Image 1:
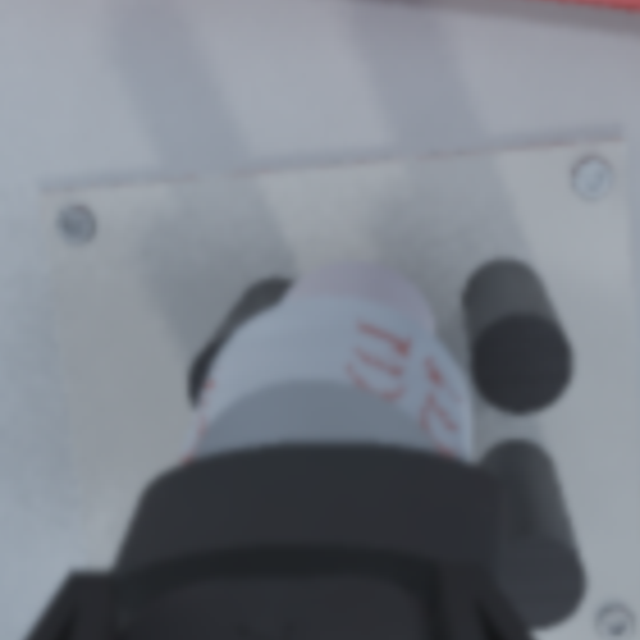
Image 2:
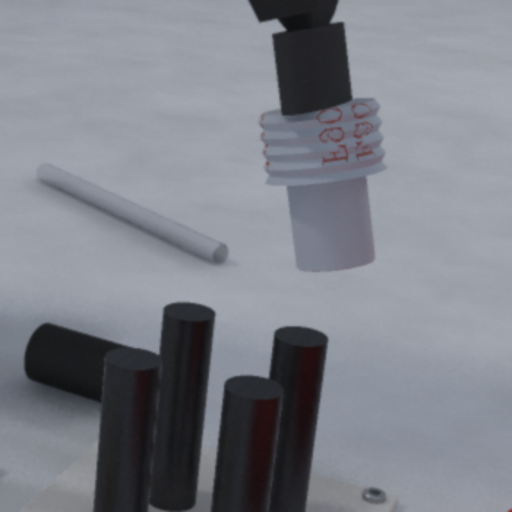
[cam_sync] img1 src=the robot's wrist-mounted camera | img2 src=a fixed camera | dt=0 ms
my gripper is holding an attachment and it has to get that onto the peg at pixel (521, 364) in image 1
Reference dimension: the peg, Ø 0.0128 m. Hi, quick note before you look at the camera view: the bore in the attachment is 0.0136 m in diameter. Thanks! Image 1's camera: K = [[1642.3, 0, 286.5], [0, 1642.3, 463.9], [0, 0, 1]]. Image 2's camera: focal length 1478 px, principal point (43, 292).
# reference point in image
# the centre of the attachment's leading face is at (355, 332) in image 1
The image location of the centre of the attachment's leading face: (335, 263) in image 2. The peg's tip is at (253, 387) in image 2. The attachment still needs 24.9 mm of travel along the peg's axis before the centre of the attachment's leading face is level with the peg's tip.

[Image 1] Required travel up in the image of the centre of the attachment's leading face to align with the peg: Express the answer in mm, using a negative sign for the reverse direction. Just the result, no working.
-8.0

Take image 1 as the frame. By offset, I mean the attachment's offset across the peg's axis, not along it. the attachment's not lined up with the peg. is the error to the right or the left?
to the left

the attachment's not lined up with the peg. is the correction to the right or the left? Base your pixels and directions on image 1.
to the right

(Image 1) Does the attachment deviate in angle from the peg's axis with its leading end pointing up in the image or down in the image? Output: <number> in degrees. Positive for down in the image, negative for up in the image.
-15

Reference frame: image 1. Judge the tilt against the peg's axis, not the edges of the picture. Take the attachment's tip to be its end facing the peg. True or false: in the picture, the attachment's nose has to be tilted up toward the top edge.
False
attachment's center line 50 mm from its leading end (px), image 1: (297, 598)
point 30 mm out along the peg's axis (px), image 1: (536, 419)
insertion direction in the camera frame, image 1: [0.09, -0.25, 0.96]
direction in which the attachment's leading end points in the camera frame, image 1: [0.13, -0.50, 0.86]
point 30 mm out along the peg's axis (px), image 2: (269, 255)
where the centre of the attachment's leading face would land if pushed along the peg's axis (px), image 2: (321, 369)
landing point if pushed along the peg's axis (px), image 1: (365, 297)

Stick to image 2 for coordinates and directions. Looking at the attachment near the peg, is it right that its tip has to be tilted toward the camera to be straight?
No

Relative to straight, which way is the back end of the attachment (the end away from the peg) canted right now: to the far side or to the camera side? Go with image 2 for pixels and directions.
Far side

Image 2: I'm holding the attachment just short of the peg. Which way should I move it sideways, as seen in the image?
Left.

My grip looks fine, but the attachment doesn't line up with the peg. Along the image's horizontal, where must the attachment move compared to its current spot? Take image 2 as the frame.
To the left of it.
